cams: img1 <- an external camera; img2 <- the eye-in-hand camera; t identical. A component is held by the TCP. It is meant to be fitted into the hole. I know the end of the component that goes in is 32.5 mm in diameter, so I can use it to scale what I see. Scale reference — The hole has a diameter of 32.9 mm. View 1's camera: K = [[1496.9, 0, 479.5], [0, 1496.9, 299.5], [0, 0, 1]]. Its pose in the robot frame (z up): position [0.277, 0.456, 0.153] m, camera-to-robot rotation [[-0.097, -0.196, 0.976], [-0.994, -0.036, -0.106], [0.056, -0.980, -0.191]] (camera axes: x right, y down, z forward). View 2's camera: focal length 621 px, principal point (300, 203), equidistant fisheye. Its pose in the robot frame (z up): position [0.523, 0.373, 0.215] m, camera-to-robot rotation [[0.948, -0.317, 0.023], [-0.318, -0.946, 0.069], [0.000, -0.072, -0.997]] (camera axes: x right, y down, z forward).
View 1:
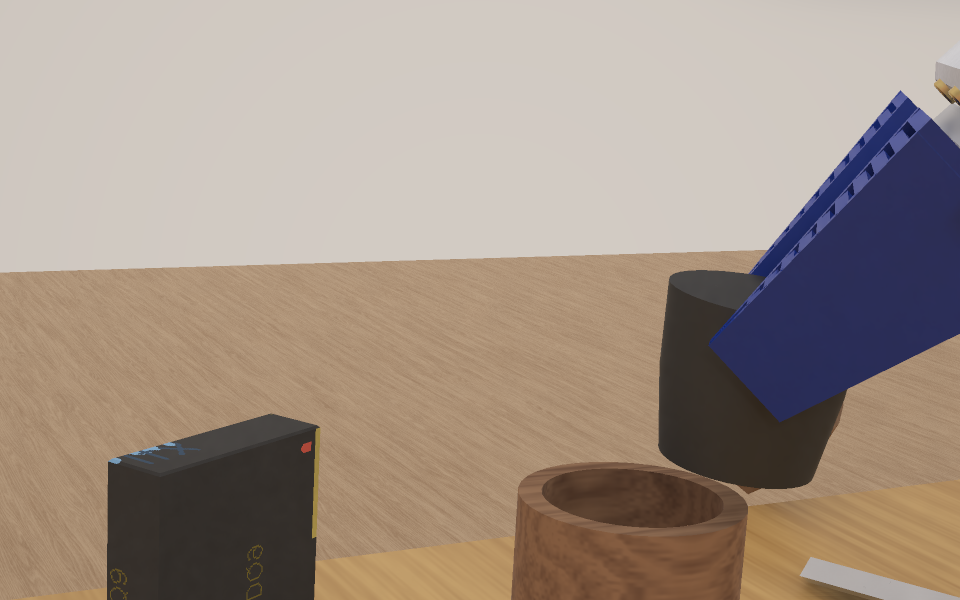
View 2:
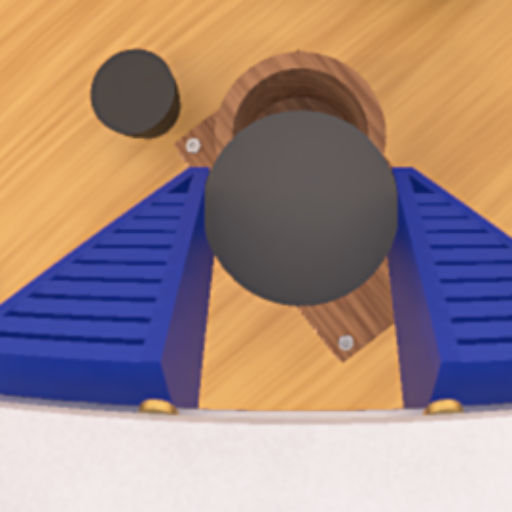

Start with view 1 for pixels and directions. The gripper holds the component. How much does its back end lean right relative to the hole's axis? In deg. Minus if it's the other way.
5

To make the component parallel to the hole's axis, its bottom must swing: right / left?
Right

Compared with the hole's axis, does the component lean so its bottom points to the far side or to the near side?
Far side

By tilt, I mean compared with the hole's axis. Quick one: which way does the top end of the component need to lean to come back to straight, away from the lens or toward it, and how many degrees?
Away from the lens, 2°

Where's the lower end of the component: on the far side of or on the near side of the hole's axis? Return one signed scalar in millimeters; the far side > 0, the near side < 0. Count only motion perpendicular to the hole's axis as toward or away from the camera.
-0.6

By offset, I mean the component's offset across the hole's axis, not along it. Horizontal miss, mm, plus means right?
17.6 mm

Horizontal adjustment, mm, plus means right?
-17.6 mm
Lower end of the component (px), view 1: (735, 459)
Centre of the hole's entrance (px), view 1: (632, 496)
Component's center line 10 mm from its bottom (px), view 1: (745, 406)
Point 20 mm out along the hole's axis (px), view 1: (640, 389)
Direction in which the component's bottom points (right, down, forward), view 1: [-0.15, 0.96, 0.23]
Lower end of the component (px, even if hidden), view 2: (303, 204)
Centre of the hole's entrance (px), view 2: (300, 133)
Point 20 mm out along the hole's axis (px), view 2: (300, 116)
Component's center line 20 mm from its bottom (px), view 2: (301, 207)
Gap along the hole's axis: 9.0 mm
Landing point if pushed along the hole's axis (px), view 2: (303, 207)
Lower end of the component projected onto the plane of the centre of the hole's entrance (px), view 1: (730, 507)
